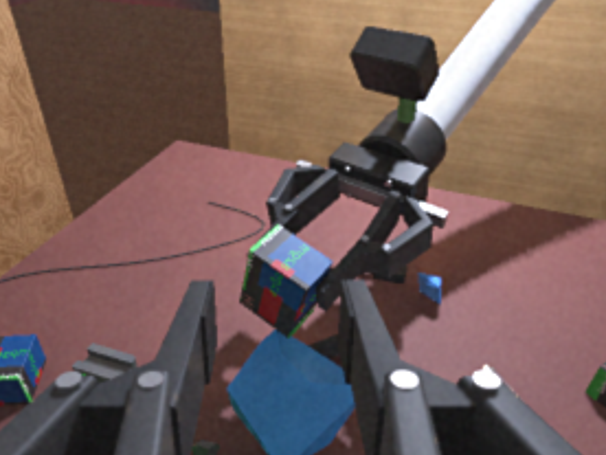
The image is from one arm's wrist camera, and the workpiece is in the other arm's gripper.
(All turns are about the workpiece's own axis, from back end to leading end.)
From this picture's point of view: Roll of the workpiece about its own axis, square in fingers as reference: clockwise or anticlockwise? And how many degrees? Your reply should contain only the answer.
15 degrees clockwise
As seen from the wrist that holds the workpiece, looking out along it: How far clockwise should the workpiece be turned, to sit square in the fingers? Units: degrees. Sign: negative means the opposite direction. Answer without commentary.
15
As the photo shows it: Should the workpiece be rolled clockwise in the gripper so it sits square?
no
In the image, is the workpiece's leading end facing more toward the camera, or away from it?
toward
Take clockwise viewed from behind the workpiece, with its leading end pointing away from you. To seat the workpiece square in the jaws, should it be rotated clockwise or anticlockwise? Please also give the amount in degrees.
15 degrees clockwise
